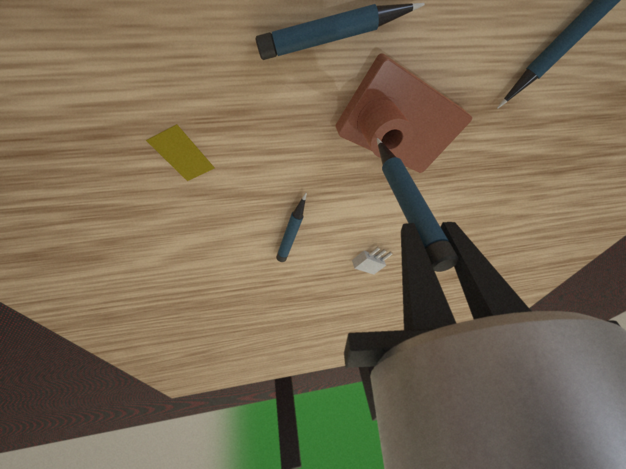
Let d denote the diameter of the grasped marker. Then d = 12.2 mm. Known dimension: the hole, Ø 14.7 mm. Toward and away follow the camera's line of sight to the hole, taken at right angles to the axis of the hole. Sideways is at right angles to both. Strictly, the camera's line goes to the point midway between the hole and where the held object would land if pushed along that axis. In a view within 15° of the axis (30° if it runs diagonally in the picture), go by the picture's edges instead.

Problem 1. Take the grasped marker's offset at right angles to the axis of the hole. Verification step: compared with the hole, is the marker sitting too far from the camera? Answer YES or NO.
NO

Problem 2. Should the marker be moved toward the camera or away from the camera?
away from the camera

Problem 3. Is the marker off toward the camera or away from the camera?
toward the camera

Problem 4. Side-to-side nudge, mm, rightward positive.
7.4 mm
